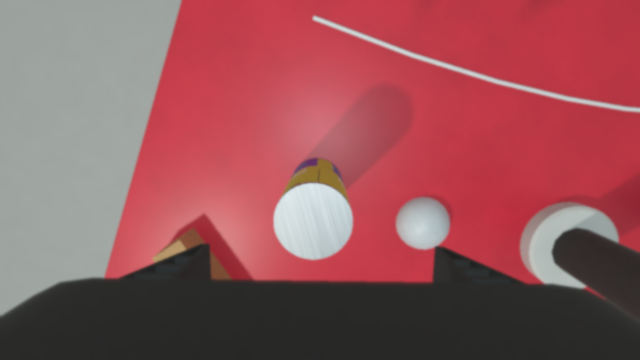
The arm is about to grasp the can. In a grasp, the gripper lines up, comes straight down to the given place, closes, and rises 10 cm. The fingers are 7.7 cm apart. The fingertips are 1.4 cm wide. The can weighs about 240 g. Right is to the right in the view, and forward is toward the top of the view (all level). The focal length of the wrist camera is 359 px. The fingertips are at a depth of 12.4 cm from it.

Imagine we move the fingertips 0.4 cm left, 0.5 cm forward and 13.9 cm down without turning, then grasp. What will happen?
It slips out as the fingers close.

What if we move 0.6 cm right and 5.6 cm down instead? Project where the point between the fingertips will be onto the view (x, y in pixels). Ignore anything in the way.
(333, 217)

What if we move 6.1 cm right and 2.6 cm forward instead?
(506, 190)
